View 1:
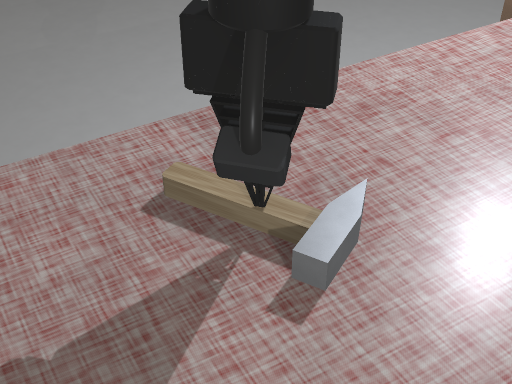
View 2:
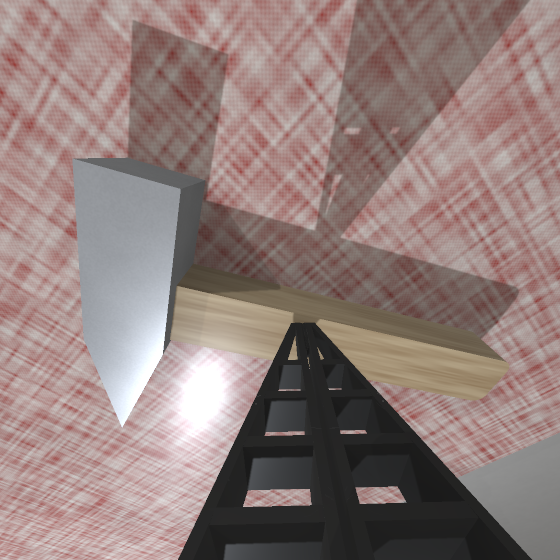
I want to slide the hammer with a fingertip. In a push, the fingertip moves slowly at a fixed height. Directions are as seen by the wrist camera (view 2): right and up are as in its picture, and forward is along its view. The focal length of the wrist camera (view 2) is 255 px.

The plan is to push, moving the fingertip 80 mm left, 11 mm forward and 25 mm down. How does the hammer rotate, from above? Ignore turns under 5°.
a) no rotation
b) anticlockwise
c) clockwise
c

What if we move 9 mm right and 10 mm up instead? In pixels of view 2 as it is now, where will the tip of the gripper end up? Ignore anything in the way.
(326, 301)
